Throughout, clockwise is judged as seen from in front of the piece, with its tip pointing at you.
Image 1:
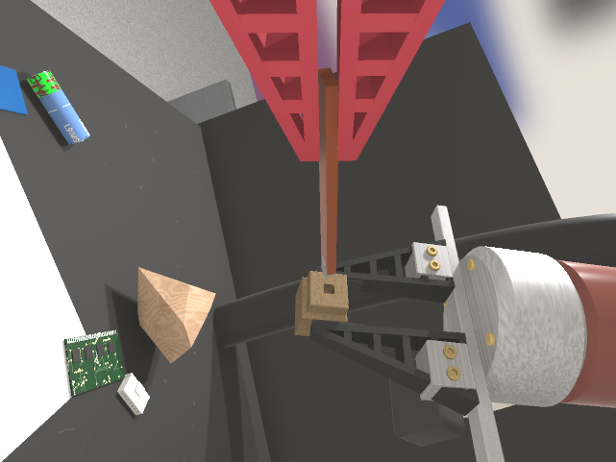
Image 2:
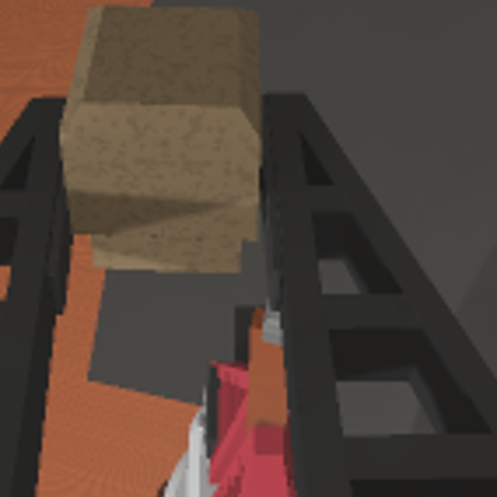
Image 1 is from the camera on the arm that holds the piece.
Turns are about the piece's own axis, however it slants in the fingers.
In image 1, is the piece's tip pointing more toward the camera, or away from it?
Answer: Away

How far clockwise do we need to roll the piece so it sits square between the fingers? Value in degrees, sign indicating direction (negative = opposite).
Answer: -13.6

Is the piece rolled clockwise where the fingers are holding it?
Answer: Yes
